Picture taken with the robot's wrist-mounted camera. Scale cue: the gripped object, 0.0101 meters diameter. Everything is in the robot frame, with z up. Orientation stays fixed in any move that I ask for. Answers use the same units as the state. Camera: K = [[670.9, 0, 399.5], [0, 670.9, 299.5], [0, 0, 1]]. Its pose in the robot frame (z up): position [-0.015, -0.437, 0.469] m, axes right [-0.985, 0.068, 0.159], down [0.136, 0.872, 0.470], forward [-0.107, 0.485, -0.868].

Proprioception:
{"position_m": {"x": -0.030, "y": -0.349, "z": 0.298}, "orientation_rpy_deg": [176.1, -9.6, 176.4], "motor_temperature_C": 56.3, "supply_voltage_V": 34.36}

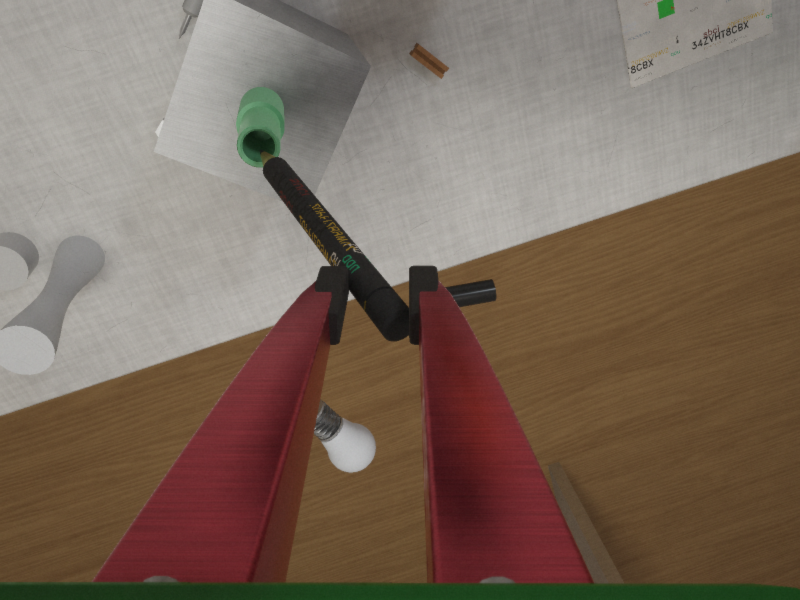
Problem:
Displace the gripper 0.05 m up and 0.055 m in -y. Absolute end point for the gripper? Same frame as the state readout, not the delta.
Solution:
{"x": -0.030, "y": -0.404, "z": 0.348}
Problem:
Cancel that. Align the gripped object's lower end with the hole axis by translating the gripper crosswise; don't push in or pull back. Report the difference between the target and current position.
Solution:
{"x": 0.001, "y": -0.001, "z": 0.000}
